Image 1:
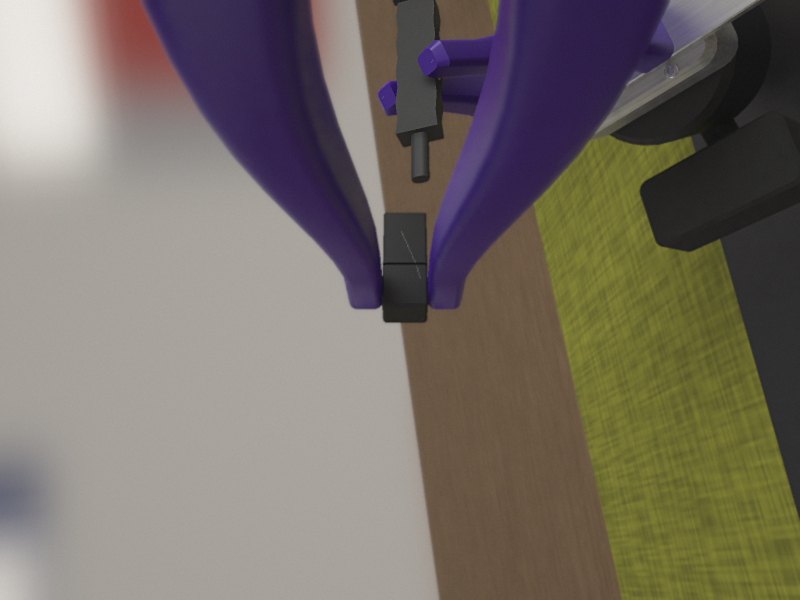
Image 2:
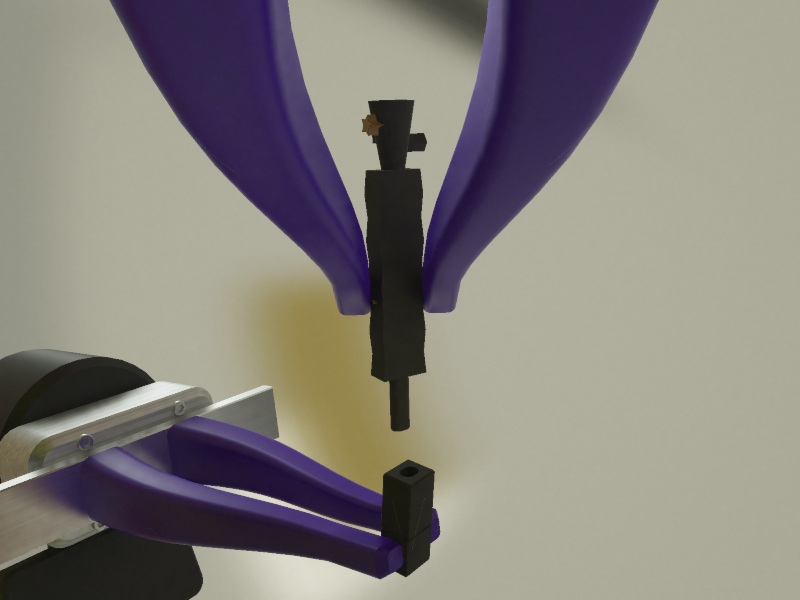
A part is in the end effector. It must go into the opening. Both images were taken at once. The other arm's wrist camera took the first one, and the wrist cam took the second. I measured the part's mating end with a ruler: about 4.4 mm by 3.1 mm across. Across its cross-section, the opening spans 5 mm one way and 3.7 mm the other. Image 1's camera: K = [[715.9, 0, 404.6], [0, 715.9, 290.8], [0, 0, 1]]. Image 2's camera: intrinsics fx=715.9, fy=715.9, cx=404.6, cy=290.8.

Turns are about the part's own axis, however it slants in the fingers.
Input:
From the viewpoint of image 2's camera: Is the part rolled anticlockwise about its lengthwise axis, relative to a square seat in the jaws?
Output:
Yes
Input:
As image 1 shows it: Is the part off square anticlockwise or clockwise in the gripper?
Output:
Clockwise
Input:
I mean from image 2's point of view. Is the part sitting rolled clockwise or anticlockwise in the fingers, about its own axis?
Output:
Anticlockwise
